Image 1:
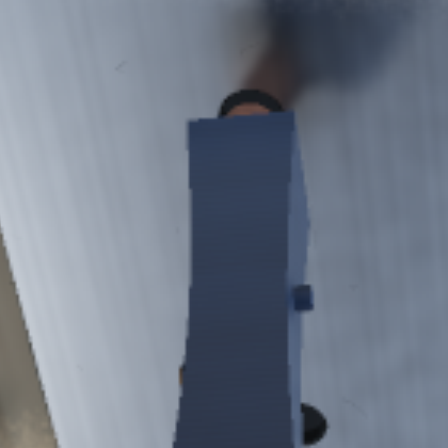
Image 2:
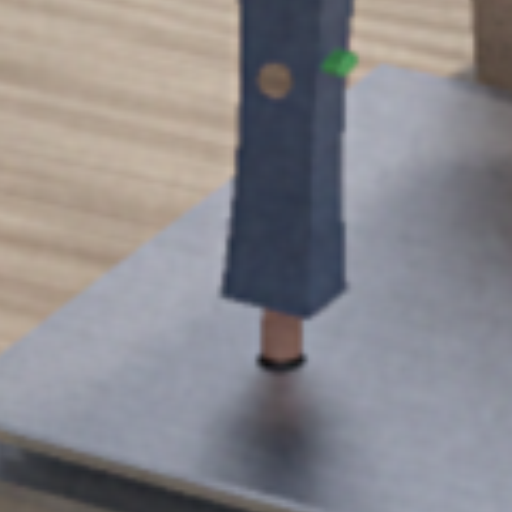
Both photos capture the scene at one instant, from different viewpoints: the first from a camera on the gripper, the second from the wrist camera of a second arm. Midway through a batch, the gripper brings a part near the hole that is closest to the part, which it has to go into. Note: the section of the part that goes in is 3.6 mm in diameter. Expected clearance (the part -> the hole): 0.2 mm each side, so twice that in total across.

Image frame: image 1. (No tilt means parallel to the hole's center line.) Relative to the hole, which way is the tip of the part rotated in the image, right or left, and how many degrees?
Left, 4 degrees
